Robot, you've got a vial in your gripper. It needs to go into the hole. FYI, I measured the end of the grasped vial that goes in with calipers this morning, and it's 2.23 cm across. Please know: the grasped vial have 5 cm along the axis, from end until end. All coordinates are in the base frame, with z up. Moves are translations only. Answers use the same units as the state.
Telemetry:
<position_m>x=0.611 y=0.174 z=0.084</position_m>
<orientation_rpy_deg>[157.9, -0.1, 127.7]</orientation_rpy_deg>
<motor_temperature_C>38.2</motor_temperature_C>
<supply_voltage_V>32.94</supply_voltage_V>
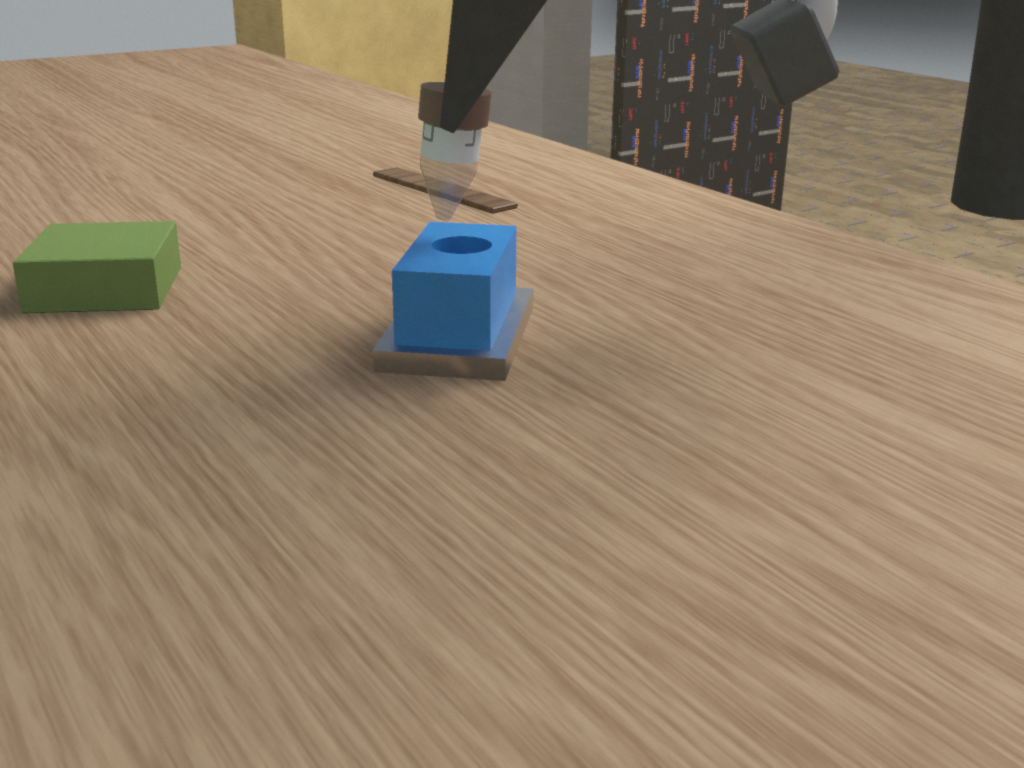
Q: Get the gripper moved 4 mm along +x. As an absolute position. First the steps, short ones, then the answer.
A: Now at x=0.611 y=0.174 z=0.084
Move by x=0.004 y=0.000 z=0.000
x: 0.611 + 0.004 = 0.615
y: 0.174 + 0.000 = 0.174
z: 0.084 + 0.000 = 0.084
Final answer: x=0.615 y=0.174 z=0.084
